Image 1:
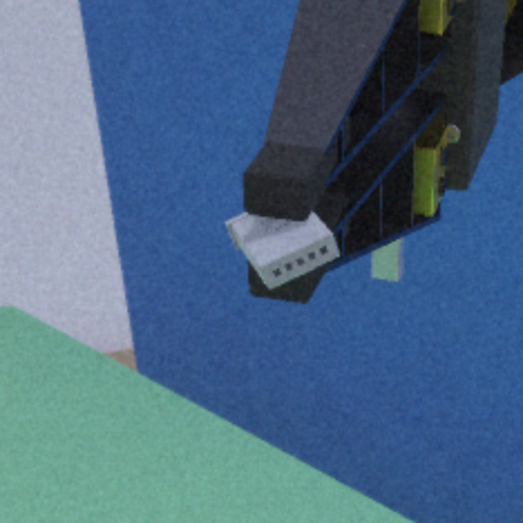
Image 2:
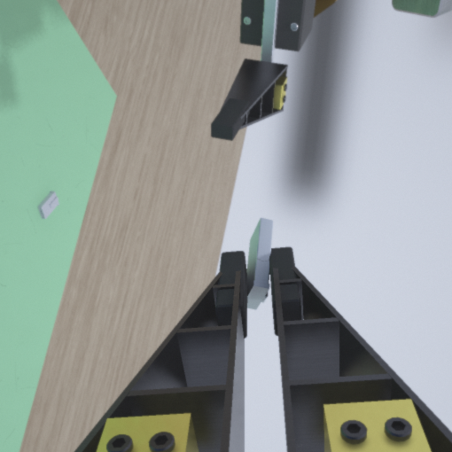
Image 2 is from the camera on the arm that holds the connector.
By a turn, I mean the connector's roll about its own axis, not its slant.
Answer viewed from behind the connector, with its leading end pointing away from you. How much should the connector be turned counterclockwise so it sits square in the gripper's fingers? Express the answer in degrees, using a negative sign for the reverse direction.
19
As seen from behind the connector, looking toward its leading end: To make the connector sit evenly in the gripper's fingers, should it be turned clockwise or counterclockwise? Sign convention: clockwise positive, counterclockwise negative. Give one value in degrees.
-19
